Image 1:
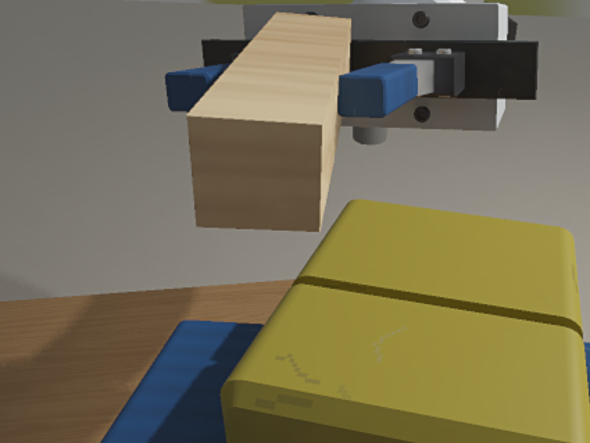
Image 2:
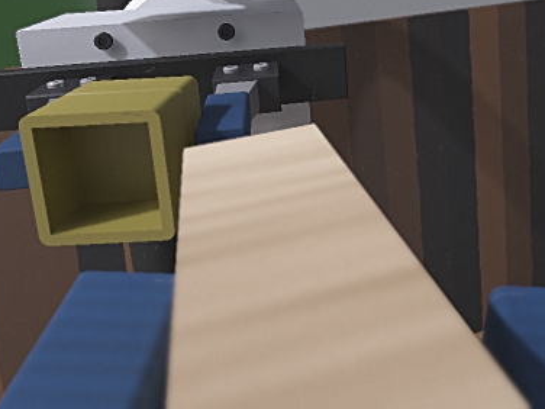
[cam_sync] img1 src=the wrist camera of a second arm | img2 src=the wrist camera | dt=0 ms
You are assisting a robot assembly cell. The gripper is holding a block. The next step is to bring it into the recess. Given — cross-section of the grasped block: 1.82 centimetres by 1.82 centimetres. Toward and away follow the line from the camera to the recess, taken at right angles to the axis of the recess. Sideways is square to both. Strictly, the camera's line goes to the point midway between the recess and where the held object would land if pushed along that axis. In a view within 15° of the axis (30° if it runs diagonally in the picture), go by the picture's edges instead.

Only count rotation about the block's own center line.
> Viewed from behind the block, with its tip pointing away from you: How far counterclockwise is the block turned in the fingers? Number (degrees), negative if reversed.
9
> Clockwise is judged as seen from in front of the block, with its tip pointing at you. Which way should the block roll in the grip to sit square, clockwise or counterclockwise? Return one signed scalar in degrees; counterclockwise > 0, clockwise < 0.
9
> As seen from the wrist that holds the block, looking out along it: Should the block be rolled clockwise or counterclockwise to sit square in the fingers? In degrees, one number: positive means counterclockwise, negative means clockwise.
-9
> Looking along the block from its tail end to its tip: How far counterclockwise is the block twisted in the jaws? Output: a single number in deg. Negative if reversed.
9
